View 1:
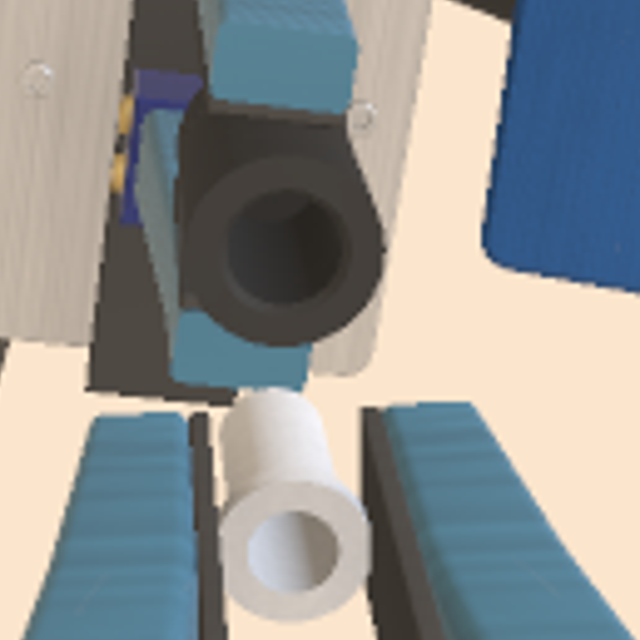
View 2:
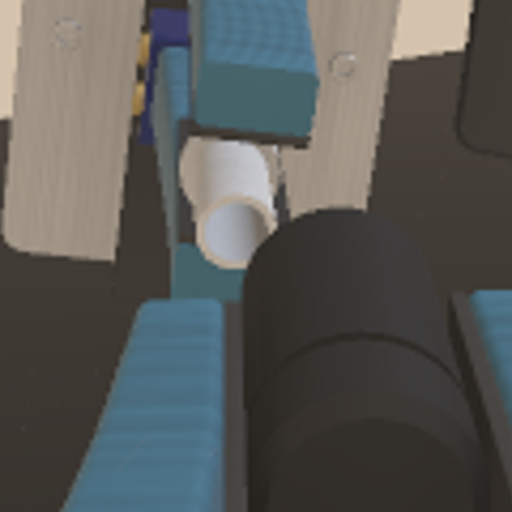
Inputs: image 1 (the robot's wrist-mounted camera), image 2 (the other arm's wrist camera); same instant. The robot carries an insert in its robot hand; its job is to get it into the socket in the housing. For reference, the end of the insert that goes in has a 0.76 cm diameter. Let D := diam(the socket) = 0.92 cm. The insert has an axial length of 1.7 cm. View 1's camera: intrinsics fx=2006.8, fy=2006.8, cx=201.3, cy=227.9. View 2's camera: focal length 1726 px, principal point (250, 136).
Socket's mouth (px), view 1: (285, 253)
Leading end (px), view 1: (271, 436)
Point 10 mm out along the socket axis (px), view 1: (294, 295)
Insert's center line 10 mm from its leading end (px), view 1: (283, 500)
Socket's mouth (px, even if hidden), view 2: (336, 296)
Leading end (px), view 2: (236, 232)
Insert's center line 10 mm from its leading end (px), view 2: (232, 192)
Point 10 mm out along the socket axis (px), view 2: (329, 250)
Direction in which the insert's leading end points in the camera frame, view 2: [0.05, 0.34, -0.94]
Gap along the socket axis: 1.8 cm
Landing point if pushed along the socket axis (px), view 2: (238, 311)
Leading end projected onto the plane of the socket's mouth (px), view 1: (257, 348)

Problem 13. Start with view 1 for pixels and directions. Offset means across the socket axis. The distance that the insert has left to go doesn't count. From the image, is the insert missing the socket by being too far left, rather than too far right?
Yes

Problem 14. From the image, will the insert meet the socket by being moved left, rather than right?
No

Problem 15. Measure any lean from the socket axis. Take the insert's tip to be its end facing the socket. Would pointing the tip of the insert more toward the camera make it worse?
Yes

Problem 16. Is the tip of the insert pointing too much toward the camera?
Yes

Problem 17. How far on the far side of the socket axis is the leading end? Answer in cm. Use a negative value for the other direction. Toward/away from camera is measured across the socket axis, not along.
0.7
